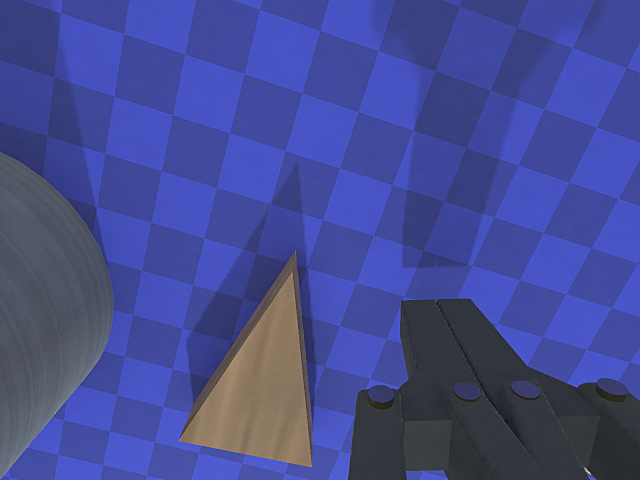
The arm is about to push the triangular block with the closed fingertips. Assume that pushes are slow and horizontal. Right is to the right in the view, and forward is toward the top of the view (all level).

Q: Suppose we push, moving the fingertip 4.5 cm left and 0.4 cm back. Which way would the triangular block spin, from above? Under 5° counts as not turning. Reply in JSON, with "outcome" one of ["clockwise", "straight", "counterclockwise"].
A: {"outcome": "counterclockwise"}

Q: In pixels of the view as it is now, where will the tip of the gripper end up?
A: (267, 332)

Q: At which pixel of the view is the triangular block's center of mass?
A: (263, 381)

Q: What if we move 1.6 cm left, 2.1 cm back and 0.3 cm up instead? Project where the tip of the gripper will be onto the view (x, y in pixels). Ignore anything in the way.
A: (374, 389)
